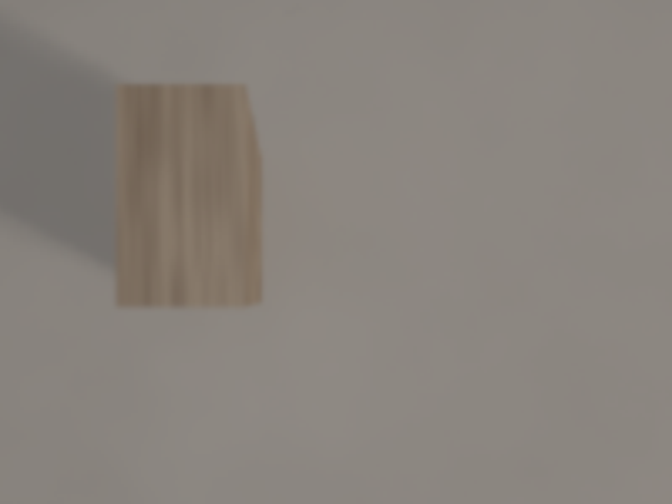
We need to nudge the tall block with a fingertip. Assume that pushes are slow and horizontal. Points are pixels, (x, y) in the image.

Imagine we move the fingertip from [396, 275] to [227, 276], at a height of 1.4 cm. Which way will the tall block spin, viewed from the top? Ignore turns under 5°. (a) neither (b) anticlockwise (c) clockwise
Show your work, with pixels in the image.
In the image, it goes mostly left.
The center of mass is at [203, 215]. Projected to the push's height, it's at [214, 225].
The push's line passes below the center of mass.
Pushing left, below the center of mass, turns it clockwise.
Answer: c
